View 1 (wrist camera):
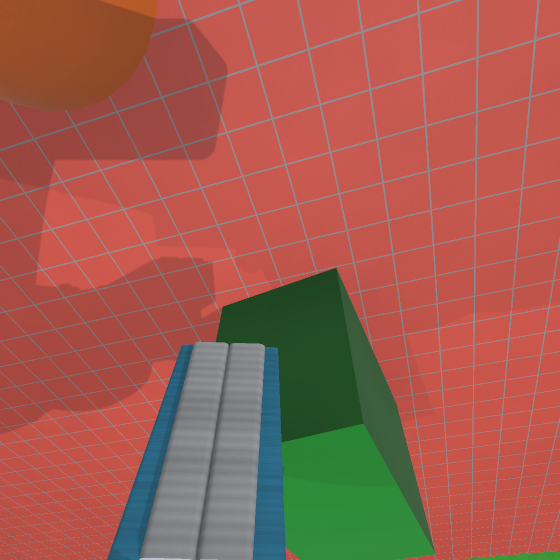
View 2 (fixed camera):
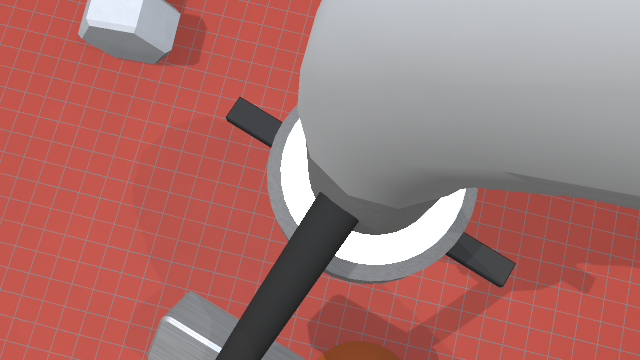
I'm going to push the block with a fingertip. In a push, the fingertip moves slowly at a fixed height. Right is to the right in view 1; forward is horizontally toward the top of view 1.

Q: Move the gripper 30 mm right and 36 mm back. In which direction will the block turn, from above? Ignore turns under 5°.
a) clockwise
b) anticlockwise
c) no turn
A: a
